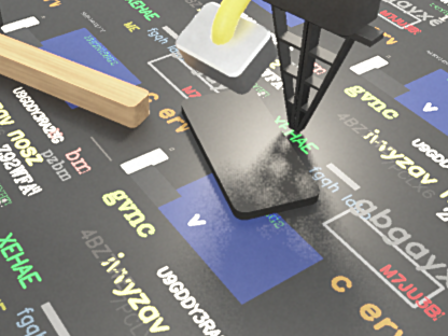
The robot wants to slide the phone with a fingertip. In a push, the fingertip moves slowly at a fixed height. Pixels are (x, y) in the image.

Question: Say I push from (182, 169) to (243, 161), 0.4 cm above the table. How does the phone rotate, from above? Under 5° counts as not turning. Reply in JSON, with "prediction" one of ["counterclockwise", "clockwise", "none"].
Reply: {"prediction": "counterclockwise"}
